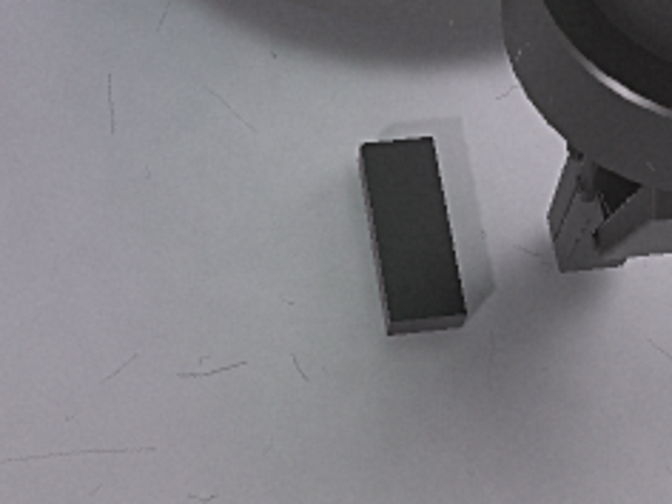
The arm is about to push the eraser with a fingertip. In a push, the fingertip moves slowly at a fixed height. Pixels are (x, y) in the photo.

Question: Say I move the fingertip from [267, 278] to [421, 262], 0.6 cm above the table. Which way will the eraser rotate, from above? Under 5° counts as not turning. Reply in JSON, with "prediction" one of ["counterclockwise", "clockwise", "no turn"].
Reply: {"prediction": "counterclockwise"}
